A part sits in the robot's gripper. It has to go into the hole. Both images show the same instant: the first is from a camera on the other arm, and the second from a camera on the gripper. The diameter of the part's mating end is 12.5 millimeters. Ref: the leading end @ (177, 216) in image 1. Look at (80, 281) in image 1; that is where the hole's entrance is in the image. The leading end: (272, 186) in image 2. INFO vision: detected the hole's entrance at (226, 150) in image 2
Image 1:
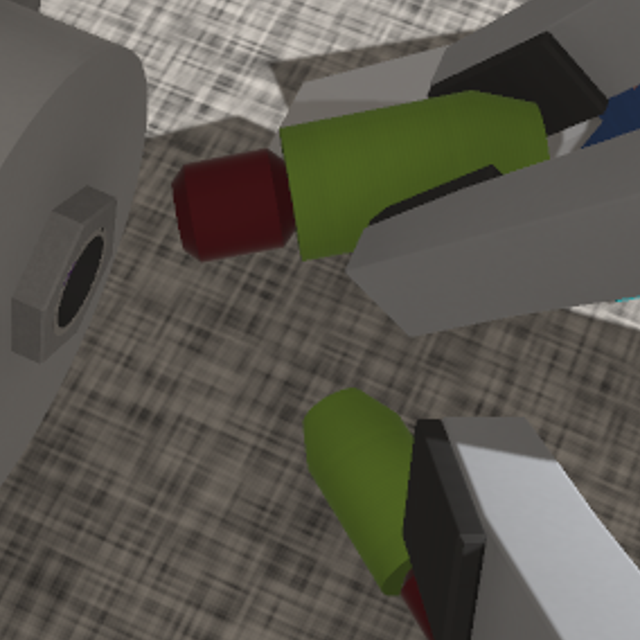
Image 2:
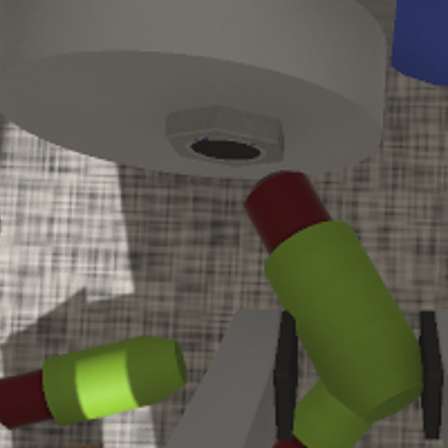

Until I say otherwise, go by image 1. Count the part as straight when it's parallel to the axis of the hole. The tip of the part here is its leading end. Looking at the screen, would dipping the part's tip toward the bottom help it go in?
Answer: No
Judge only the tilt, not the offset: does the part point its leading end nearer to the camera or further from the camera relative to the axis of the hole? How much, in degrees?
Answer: Nearer, 8°
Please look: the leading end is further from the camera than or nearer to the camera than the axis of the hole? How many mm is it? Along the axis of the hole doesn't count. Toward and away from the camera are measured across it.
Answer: Nearer, 0.4 mm
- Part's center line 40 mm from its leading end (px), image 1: (504, 154)
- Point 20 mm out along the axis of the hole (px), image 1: (224, 345)
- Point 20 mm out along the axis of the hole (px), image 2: (217, 258)
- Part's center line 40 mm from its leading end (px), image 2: (381, 381)
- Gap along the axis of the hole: 8.2 mm
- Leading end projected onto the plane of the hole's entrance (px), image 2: (275, 140)
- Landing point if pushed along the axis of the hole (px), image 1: (118, 191)
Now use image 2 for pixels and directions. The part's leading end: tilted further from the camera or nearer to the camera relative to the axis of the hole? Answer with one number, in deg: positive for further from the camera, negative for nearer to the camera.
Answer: 20
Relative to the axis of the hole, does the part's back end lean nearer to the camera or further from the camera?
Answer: Nearer
